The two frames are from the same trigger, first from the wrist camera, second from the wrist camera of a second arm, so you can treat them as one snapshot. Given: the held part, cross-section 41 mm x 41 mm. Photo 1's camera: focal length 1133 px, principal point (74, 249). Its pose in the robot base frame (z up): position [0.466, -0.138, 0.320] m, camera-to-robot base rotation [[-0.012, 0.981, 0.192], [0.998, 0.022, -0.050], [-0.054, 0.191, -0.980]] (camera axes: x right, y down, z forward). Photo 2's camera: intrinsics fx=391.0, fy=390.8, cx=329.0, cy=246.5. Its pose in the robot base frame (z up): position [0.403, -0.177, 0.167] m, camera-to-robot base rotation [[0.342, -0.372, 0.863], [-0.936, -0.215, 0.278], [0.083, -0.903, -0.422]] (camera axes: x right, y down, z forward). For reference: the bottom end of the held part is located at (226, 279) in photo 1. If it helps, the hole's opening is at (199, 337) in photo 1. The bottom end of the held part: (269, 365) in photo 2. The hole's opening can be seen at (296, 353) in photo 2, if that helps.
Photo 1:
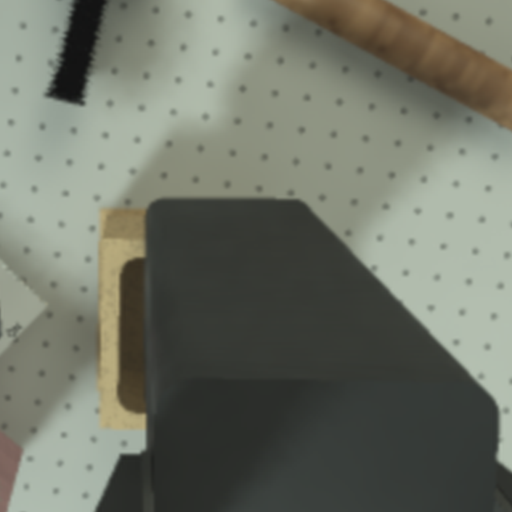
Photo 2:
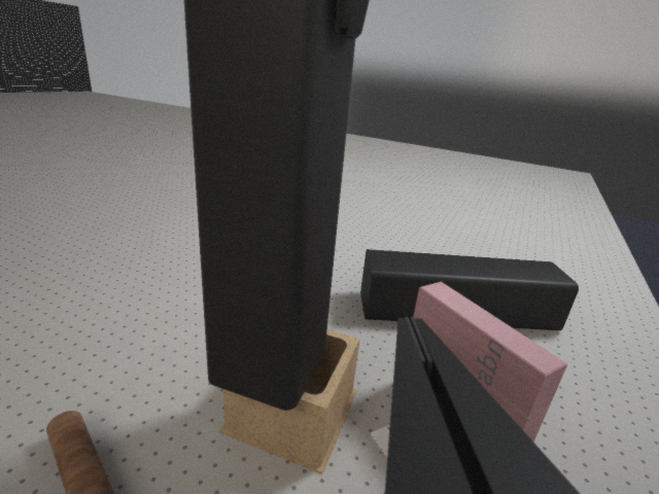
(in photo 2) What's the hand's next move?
Move the held part 12.3 mm right and 12.5 mm away from the camera. Then push it straight in.
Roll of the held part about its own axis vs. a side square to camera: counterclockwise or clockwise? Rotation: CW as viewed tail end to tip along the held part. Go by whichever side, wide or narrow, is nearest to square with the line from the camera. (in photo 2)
clockwise
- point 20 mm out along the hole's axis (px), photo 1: (203, 360)
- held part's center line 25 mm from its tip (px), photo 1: (235, 303)
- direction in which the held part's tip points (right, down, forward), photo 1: [0.05, -0.19, 0.98]
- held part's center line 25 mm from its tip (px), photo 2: (270, 319)
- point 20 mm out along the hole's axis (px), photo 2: (298, 320)
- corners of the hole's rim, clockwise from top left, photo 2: (277, 319), (349, 341), (320, 397), (236, 368)
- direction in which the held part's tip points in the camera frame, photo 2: [-0.08, 0.90, 0.42]
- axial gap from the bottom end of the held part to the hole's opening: 4.0 mm
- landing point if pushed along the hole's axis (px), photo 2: (269, 371)
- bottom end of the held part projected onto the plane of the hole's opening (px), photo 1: (225, 275)
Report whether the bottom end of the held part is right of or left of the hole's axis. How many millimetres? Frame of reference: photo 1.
6.2 mm right
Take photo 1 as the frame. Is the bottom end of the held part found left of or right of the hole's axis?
right
